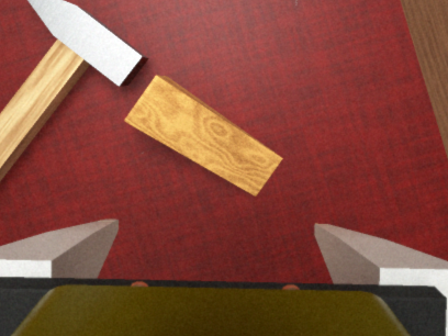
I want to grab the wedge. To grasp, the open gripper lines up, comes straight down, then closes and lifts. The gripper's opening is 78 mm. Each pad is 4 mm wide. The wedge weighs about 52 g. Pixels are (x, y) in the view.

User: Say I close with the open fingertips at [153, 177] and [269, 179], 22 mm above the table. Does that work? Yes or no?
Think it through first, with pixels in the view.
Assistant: Way in: clear.
Between the pads: nothing. They close 4 mm short of it.
Answer: No
